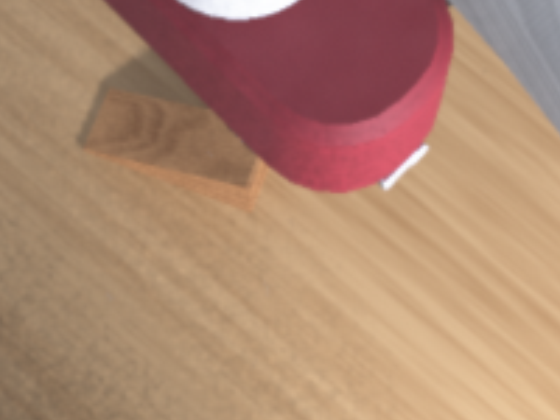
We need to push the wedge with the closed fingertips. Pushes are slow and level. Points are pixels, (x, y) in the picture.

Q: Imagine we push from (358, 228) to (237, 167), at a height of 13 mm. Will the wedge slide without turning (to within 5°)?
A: Yes
